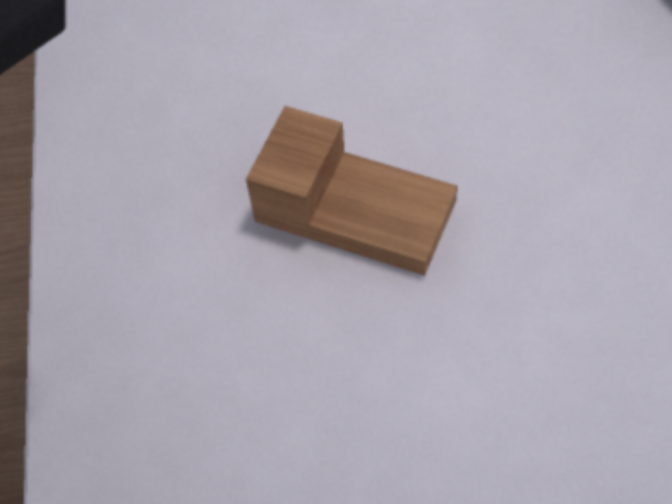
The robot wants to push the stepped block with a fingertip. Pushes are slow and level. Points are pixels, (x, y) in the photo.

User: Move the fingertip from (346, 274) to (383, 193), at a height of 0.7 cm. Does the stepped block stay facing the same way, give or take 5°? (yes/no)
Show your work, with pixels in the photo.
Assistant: In the photo, it goes mostly up.
The center of mass is at (333, 189). Projected to the push's height, it's at (334, 196).
The push's line passes right of the center of mass.
Pushing up, right of the center of mass, turns it counterclockwise.
Answer: no
